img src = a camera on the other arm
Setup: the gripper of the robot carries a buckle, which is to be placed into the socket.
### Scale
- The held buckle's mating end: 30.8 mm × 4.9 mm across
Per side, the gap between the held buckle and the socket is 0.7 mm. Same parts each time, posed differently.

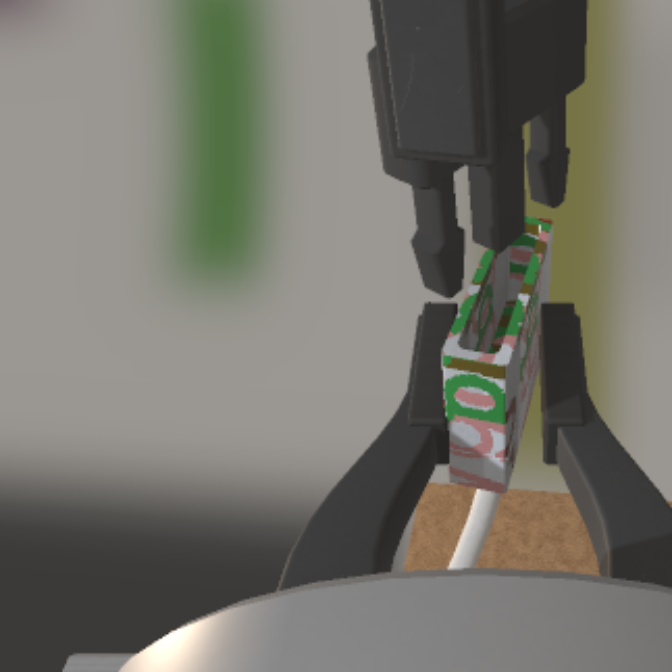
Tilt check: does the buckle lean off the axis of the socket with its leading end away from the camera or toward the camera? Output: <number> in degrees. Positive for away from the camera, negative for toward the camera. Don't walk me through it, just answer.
1
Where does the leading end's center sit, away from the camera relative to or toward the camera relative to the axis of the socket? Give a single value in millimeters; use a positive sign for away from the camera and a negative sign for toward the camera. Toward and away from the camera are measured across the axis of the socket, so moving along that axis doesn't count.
-4.4
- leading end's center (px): [499, 239]
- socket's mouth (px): [503, 279]

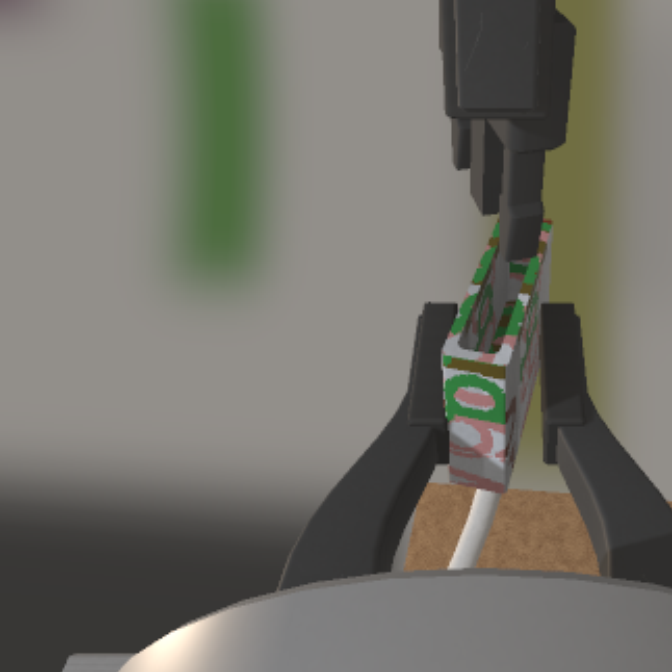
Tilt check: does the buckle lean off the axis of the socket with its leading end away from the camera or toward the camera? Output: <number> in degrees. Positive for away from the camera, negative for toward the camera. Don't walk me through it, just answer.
1
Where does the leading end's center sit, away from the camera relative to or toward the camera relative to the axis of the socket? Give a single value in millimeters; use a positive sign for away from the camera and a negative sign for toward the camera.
3.4
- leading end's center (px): [491, 204]
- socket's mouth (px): [503, 279]

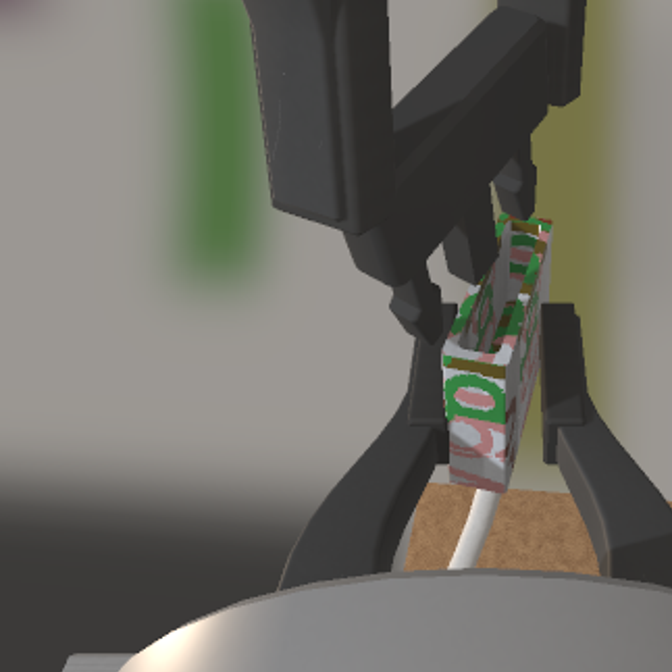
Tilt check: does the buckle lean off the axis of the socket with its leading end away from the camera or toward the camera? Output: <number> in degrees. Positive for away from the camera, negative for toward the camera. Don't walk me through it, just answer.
16
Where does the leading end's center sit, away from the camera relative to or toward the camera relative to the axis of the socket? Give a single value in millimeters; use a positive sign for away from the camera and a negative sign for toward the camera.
-4.3
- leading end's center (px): [474, 266]
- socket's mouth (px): [503, 279]

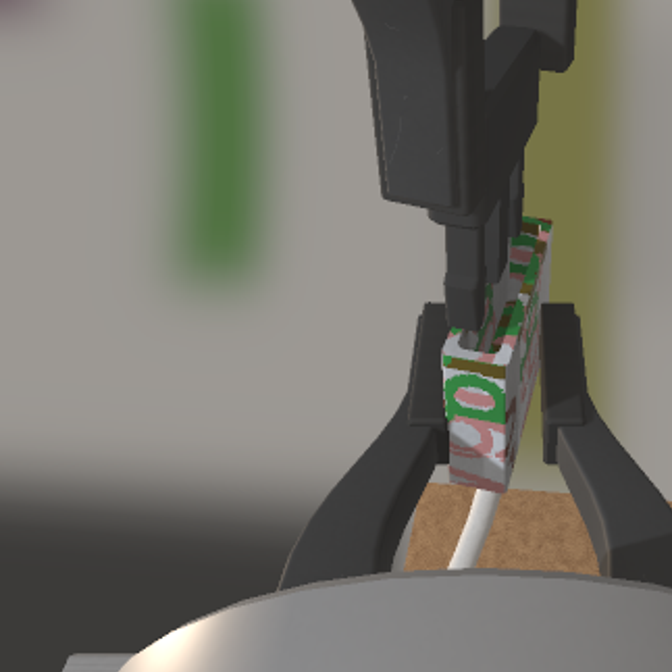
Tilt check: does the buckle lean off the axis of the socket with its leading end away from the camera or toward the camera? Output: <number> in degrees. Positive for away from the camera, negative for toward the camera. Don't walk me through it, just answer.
-3
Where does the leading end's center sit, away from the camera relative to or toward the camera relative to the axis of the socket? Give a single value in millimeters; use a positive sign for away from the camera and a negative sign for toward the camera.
0.4
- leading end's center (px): [488, 272]
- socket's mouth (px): [503, 279]

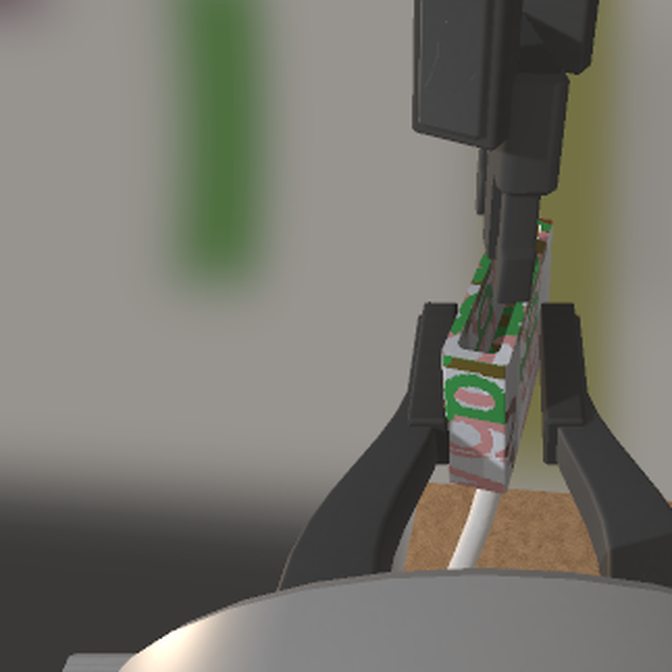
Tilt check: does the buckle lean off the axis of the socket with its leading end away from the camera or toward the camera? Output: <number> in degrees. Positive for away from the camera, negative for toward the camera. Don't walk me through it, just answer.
-5
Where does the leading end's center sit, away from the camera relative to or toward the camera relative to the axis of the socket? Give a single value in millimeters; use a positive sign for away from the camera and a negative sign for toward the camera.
2.8
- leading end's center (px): [500, 249]
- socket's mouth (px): [503, 279]
